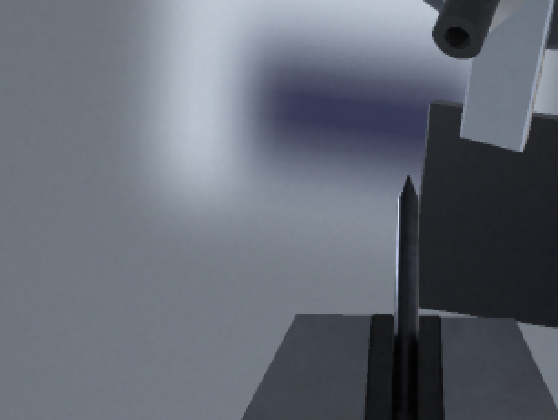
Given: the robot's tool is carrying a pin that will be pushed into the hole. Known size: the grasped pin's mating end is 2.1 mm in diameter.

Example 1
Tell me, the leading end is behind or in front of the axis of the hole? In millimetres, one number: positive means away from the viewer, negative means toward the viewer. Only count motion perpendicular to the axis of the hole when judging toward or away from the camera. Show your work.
Leading end at (408, 176), hole at (457, 38)
Gap along the axis ≈ 12.0 mm
Pushed straight in, it lands at (441, 91)
Its miss has a component of 54.5 px away from the viewer
Scale that way ≈ 7.42 px/mm
Offset = 54.5 / 7.42 = 7.3 mm
Answer: 7.3
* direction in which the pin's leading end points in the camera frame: [-0.01, -0.87, 0.50]
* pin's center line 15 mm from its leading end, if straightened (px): (360, 300)
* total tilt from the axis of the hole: 16°
